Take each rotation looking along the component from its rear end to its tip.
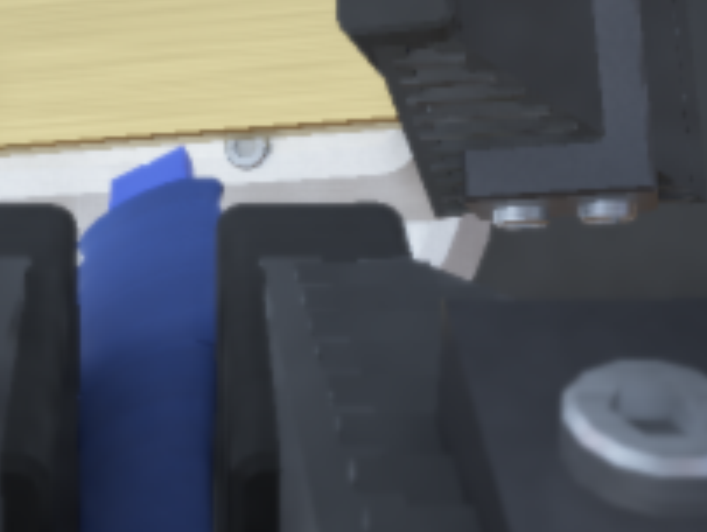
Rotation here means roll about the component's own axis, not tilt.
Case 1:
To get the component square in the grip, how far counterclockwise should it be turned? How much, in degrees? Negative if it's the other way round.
-28.0
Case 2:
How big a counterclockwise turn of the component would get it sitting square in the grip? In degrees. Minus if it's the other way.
-28.0
